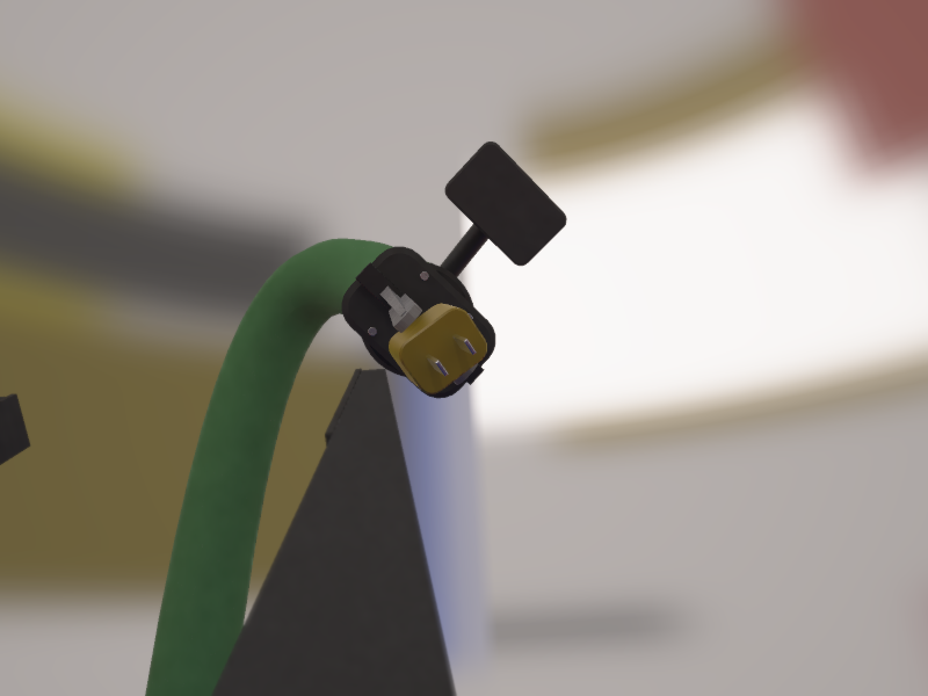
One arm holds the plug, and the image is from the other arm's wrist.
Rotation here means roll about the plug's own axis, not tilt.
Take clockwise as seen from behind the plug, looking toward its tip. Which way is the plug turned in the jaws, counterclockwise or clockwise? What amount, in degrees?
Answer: Counterclockwise, 11°
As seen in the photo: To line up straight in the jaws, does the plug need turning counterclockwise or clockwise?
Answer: Counterclockwise
